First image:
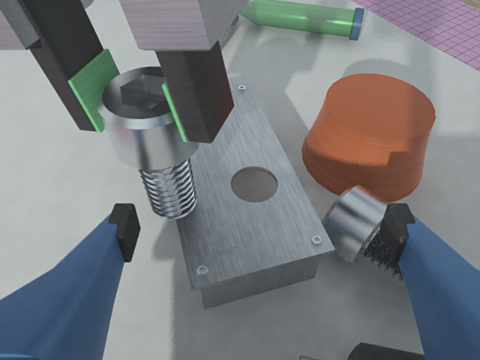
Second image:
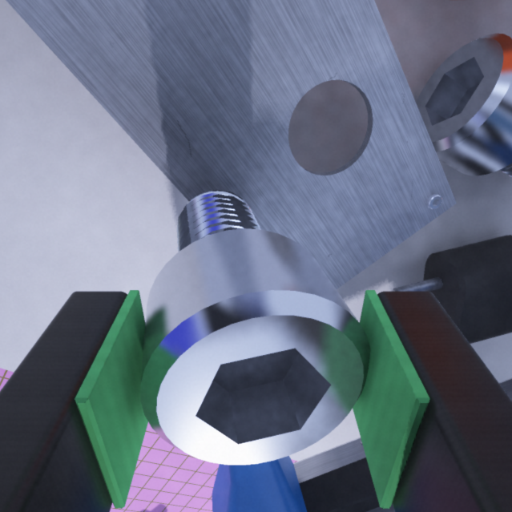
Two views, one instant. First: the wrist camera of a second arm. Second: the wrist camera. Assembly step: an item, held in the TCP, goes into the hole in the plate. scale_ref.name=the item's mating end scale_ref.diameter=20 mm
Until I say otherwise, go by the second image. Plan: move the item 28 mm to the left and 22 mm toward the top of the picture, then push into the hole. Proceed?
Not yet. That move goes the wrong way. Shift the item 28 mm to the right and 22 mm toward the top of the picture. Then slide it straight in.
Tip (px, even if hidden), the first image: (174, 202)
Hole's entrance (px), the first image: (254, 183)
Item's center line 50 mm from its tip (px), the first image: (151, 107)
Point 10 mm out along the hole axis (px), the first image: (255, 168)
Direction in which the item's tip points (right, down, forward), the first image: [0.00, 0.66, 0.75]
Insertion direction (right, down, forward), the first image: [-0.02, 0.66, 0.75]
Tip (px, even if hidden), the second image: (216, 227)
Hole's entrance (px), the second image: (331, 130)
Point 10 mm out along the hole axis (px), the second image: (348, 138)
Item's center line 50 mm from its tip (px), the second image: (254, 364)
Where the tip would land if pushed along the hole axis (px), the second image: (216, 226)
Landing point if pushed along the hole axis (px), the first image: (174, 202)
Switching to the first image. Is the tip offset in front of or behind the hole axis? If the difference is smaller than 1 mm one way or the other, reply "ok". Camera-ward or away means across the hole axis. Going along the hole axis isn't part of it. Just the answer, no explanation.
In front
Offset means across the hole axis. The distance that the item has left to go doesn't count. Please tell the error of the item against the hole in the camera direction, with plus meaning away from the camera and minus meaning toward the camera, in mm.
-7 mm
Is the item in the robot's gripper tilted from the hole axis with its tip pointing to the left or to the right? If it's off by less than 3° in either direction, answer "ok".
ok
